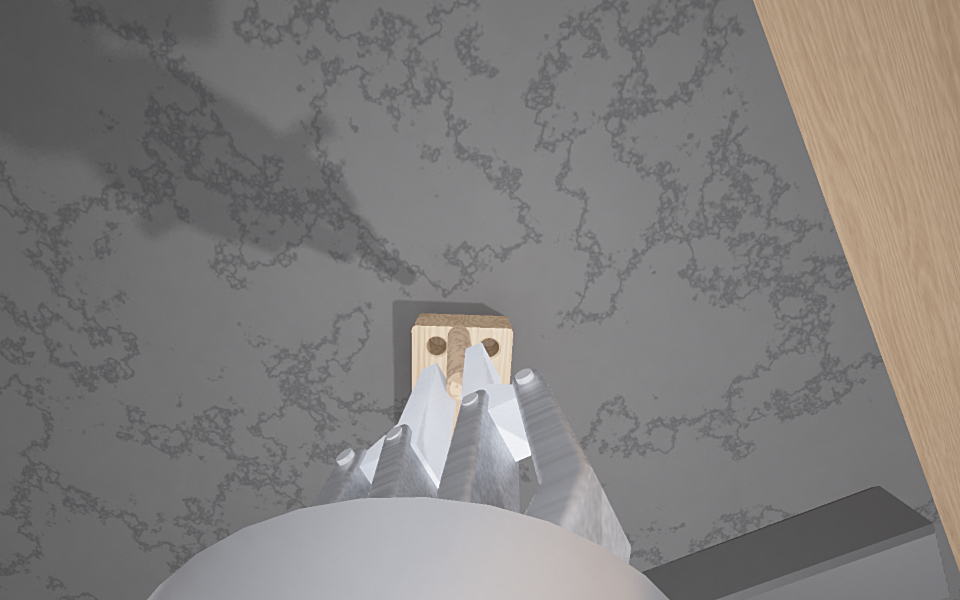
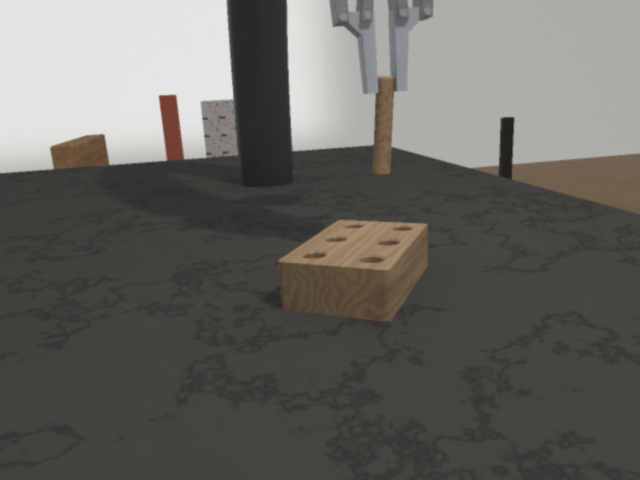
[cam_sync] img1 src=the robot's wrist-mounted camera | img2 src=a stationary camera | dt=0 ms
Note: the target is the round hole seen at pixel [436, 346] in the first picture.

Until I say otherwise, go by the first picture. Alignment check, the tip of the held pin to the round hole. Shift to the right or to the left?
Left
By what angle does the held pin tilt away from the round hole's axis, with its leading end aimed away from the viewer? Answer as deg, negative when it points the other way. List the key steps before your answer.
Leading end at (458, 335)
50 mm back along its center line: (461, 373)
If it were straight, that would be at (454, 377)
The difference has a component of 4.7 px toward the viewer
At about 2.34 px/mm, that's 4.7 / 2.34 = 2.0 mm
Its rear end leans asin(2.0 / 50) = 2° that way, so its leading end points away from the viewer
So: 2
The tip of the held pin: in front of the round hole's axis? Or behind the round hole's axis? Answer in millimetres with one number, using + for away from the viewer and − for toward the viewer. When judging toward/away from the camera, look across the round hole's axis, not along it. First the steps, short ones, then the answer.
The first picture: leading end at (458, 335), round hole at (436, 346)
The second picture: leading end at (381, 174), round hole at (353, 225)
Let g be the gap along the axis, d the offset away from the first picture's camera, and s the offset to the right in the first picture
s ≈ 11.4 mm
In the first picture it looks -8.6 mm out along the axis: 0.37 g + 0.93 d - 0.06 s = -8.6
In the second picture it looks 33.4 mm out along the axis: 0.97 g - 0.21 d - 0.12 s = 33.4
Solving: g = 31.3 mm, d = -21.0 mm
So: -21.0
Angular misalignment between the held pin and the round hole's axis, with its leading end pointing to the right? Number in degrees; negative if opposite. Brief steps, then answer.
Leading end at (458, 335)
50 mm back along its center line: (461, 373)
If it were straight, that would be at (454, 377)
The difference has a component of 6.3 px to the right
At about 2.53 px/mm, that's 6.3 / 2.53 = 2.5 mm
Its rear end leans asin(2.5 / 50) = 3° that way, so its leading end points to the left
So: -3
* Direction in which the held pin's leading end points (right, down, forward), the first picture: [-0.08, -0.21, 0.98]
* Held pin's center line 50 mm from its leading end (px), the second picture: (384, 97)
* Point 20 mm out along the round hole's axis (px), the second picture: (352, 196)
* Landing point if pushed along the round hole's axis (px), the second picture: (382, 219)
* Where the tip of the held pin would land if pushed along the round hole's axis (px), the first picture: (460, 318)
